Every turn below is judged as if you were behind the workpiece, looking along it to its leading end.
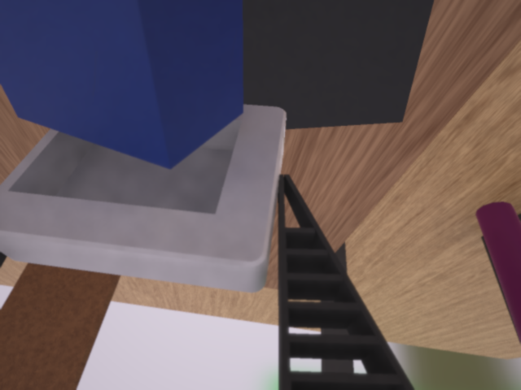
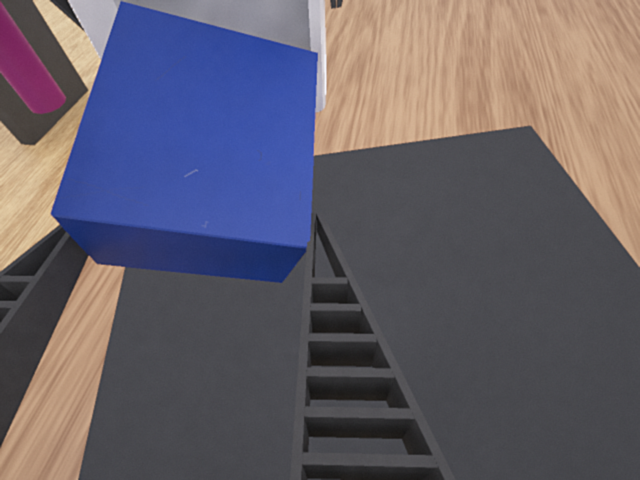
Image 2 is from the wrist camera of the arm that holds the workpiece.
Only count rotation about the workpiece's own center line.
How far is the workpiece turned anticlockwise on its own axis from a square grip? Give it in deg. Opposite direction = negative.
-18
